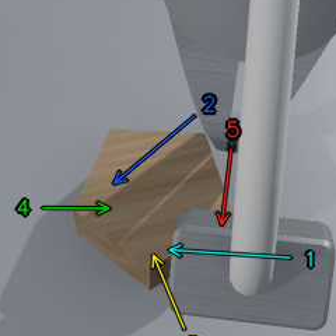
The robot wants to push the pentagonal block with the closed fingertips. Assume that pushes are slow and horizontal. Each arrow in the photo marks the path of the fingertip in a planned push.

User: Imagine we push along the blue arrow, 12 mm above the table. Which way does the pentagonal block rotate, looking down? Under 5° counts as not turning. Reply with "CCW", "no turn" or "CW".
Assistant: CCW
